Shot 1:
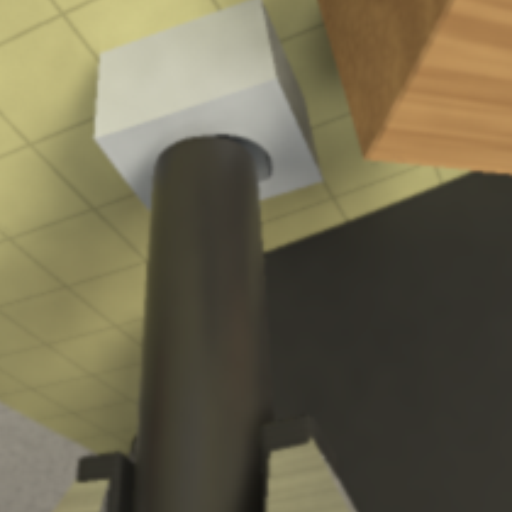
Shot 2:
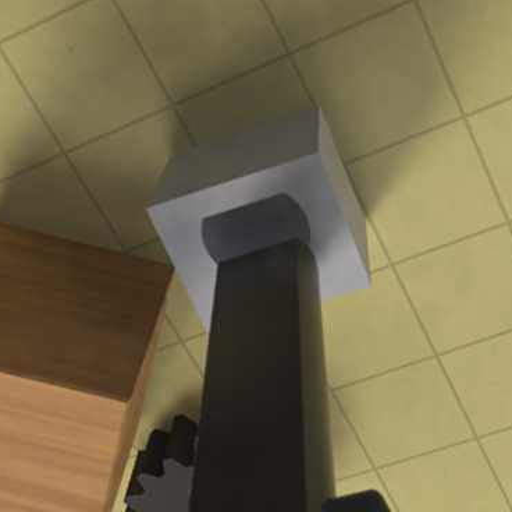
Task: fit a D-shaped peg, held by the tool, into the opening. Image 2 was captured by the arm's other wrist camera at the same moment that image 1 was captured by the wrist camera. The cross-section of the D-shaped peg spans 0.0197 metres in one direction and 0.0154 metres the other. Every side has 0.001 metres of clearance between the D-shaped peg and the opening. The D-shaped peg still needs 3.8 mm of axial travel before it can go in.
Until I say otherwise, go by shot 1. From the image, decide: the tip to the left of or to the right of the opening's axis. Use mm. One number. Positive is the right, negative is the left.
-2.4
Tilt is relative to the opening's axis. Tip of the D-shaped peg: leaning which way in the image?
Right
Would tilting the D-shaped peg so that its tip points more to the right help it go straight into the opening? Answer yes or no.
no
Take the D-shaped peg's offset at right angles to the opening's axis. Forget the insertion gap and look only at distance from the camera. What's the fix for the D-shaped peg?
Move it away from the camera.
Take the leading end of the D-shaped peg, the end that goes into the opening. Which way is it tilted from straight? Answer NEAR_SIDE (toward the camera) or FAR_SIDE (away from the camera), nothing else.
FAR_SIDE
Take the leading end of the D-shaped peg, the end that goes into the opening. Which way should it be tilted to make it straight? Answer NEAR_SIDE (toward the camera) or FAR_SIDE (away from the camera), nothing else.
NEAR_SIDE
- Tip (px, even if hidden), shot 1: [205, 169]
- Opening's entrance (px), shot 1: [218, 172]
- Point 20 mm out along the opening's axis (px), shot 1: [226, 255]
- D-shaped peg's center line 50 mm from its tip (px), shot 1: [205, 412]
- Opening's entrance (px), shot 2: [255, 233]
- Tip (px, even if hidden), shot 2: [267, 268]
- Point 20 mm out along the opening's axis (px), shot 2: [245, 293]
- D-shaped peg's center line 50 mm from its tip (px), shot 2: [263, 497]
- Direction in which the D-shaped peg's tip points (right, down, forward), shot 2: [0.00, -0.42, 0.91]
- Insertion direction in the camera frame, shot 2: [0.06, -0.36, 0.93]
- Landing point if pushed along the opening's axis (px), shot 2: [269, 258]
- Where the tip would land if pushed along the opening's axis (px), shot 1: [204, 154]
